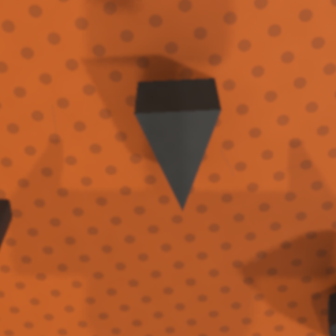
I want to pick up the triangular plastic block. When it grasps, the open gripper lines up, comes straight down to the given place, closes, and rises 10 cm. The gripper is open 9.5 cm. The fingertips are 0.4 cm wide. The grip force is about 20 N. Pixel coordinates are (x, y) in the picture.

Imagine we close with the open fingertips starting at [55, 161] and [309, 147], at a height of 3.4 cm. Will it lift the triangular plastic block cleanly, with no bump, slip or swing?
No
